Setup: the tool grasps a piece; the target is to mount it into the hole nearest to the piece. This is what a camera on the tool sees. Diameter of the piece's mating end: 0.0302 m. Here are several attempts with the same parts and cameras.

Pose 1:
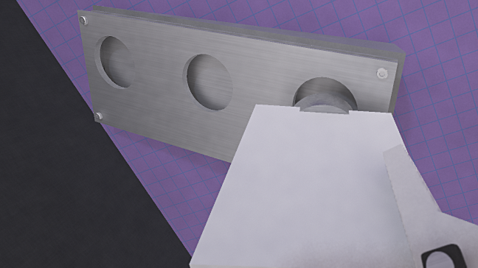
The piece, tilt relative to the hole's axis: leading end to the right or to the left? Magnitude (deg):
left, 17 degrees

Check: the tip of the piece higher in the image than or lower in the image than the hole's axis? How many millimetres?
lower, 2.0 mm

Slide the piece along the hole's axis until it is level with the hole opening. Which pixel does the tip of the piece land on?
(326, 114)

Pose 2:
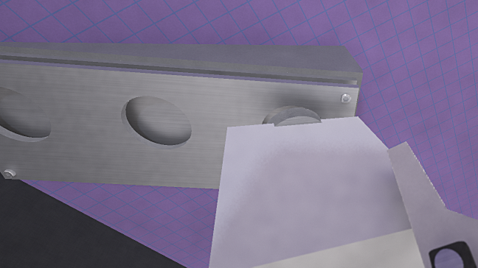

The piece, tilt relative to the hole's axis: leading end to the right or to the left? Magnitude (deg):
left, 14 degrees

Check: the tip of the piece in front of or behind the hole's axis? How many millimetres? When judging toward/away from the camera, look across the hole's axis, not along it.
in front, 6.1 mm

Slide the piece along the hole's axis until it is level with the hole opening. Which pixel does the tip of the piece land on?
(295, 123)

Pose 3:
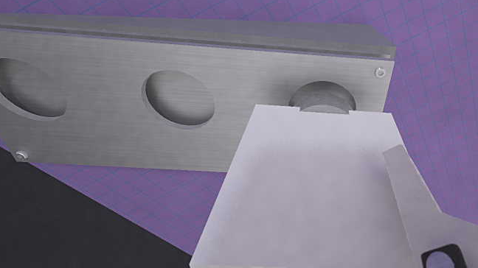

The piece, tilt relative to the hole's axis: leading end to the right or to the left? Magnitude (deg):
0 degrees

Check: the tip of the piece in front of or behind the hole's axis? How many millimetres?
0.0 mm

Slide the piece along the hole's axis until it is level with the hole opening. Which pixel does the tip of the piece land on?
(322, 111)
